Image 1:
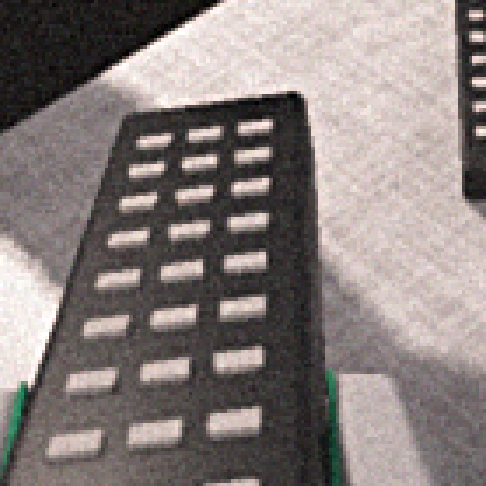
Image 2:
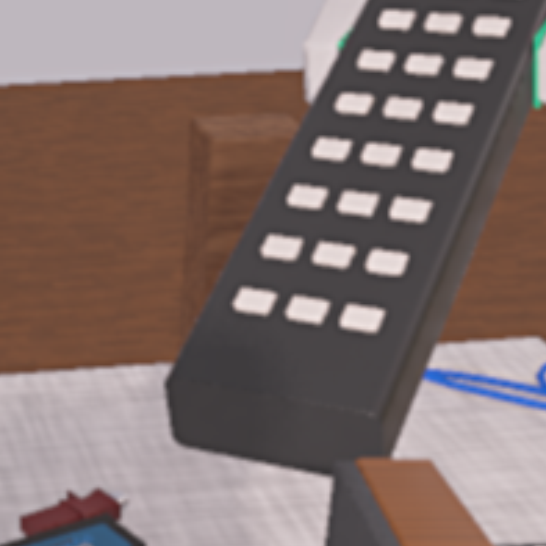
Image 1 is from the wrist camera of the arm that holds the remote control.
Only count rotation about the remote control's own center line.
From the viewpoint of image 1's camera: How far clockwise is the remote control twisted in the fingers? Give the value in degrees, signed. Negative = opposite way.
-6.6

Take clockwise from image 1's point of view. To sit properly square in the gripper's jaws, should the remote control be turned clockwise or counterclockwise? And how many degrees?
6.6° clockwise
